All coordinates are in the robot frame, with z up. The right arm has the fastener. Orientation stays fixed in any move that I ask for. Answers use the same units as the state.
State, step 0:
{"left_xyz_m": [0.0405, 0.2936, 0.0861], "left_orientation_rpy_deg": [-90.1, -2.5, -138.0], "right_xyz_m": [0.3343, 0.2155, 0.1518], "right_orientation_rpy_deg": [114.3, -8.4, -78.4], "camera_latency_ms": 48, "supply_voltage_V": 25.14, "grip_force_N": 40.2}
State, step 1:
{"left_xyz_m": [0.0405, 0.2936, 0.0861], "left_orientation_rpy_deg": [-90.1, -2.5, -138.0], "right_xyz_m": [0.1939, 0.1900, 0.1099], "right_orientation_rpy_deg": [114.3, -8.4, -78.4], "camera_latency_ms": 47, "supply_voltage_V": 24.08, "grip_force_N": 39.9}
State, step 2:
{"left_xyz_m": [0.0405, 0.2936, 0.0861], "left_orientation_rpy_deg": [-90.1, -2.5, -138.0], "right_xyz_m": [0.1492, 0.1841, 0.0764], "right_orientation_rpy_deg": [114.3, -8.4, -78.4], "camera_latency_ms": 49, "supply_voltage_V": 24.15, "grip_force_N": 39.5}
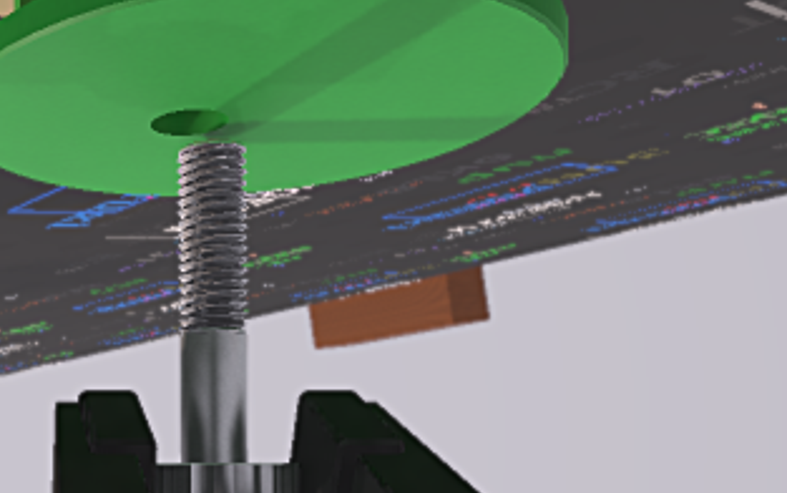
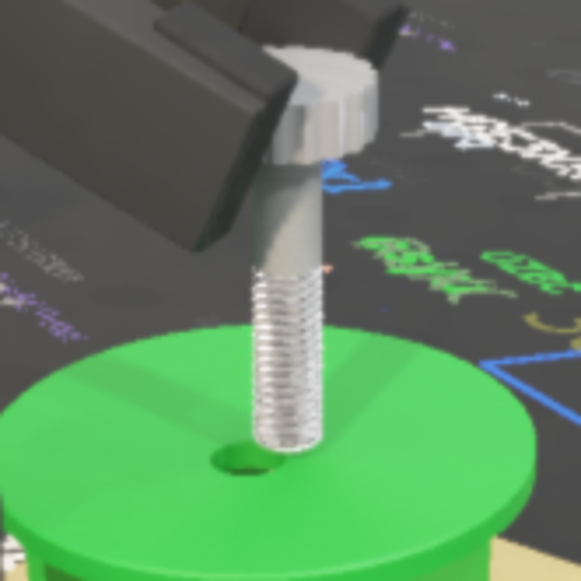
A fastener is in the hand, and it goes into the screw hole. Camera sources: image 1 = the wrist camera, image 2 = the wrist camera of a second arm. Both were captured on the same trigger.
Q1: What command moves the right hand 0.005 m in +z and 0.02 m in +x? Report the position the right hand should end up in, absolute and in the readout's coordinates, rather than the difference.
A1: [0.1692, 0.1841, 0.0814]
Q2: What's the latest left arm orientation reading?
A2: [-90.1, -2.5, -138.0]
